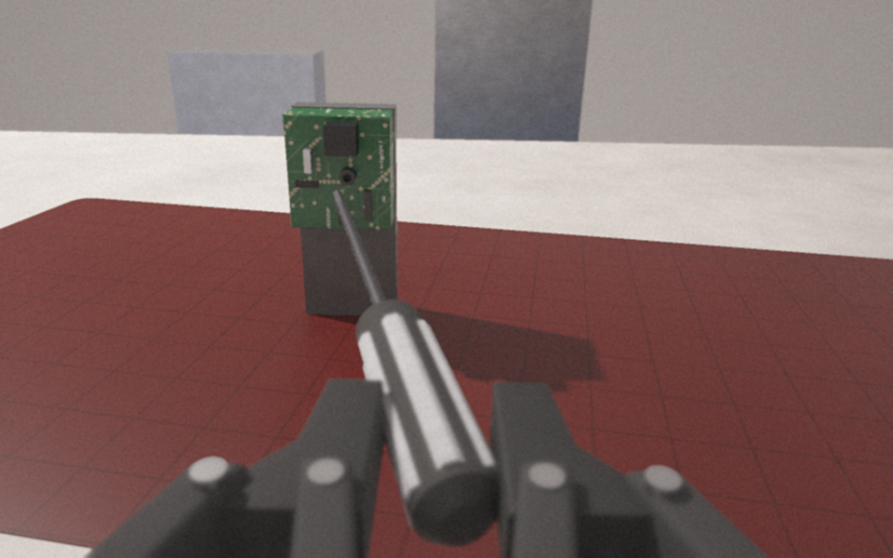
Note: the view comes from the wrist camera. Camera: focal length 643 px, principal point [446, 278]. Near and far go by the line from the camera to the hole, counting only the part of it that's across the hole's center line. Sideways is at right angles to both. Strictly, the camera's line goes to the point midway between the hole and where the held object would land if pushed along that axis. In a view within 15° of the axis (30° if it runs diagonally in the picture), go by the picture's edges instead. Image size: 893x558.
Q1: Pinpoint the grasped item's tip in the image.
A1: [337, 194]
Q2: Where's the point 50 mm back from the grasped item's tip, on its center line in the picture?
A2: [363, 261]
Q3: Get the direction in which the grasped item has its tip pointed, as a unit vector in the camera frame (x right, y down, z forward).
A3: [-0.28, -0.45, 0.85]
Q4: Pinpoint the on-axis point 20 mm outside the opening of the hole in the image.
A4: [338, 193]
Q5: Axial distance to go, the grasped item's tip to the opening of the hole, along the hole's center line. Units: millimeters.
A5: 22.2 mm
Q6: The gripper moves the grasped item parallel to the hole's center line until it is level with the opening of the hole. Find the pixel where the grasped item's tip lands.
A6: [347, 176]
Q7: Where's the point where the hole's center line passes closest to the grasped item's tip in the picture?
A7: [337, 195]
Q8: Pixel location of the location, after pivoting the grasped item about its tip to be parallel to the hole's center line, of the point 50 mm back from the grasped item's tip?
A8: [305, 249]
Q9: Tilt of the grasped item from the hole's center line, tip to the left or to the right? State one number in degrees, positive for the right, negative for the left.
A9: -16
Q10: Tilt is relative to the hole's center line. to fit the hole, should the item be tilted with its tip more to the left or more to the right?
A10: right
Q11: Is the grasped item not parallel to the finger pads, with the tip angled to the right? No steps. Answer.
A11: No
